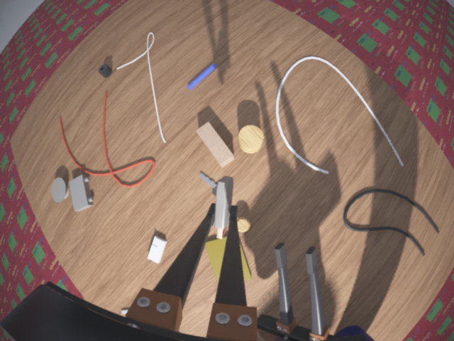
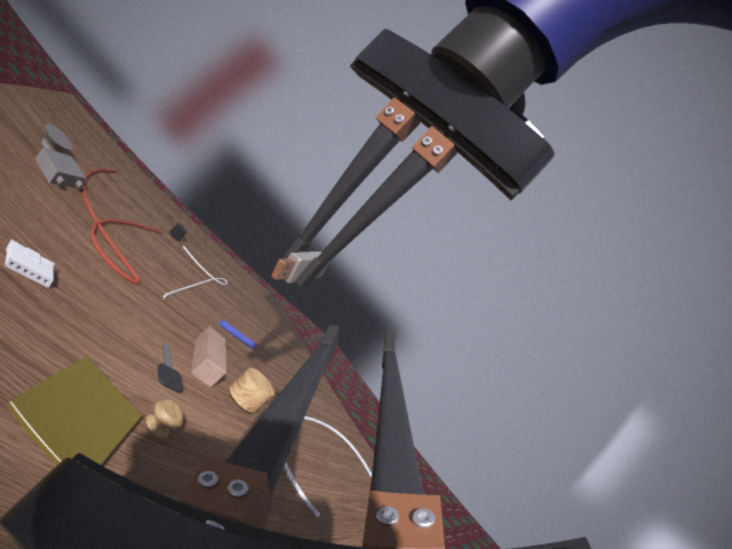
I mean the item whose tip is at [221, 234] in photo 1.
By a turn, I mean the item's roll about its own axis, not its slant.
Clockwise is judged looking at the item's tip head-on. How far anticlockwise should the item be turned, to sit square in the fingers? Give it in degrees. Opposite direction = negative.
-13
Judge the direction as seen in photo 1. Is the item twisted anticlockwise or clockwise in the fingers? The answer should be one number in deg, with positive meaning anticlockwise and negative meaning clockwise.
-13
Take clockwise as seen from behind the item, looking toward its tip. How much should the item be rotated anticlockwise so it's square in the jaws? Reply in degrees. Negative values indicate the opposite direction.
13
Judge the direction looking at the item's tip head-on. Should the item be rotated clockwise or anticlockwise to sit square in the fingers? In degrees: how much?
clockwise, 13 degrees
